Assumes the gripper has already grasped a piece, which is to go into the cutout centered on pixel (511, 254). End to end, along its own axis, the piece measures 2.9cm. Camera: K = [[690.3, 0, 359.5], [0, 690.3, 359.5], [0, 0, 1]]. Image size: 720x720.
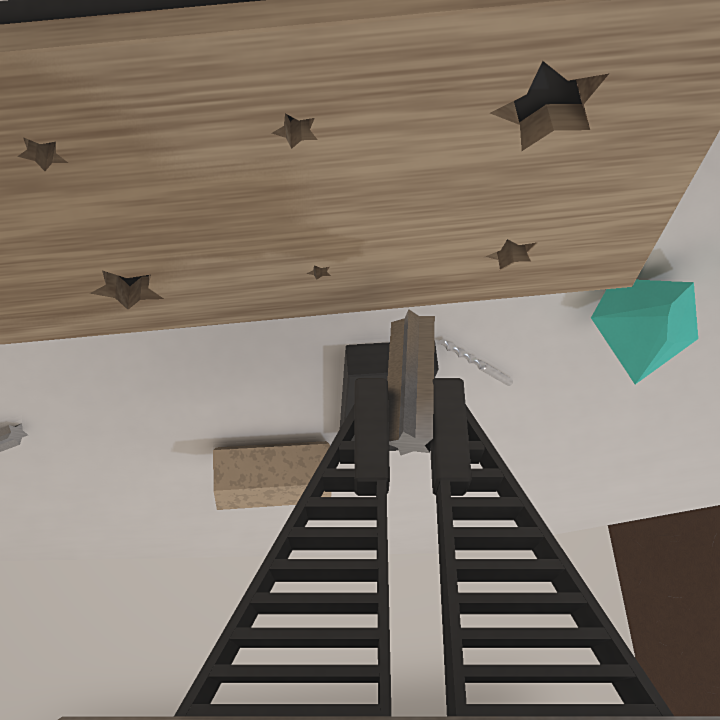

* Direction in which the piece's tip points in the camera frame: [0.07, -0.81, 0.57]
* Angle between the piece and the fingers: 7°
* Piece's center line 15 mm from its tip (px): (412,381)
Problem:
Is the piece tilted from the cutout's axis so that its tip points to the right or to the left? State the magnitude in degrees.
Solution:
7° right
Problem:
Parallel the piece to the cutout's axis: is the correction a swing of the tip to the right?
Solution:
No
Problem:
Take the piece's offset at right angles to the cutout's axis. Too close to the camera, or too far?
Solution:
Too close.
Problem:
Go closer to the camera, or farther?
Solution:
Farther.
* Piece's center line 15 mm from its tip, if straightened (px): (423,386)
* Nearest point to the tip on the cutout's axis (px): (526,321)
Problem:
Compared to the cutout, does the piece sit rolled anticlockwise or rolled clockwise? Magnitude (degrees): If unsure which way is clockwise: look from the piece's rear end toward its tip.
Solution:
3° clockwise
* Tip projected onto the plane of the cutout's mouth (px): (405,254)
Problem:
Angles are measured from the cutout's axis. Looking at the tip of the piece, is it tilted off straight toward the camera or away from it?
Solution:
Away
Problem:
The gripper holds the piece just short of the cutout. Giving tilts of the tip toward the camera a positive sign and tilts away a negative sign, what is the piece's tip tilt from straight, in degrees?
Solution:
-10°
